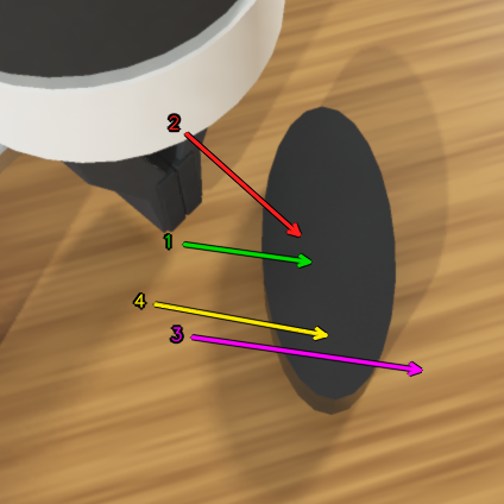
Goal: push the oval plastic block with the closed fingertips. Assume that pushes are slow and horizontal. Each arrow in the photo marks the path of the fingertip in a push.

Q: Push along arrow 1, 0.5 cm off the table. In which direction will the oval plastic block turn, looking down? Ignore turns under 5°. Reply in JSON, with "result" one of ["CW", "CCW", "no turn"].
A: {"result": "no turn"}
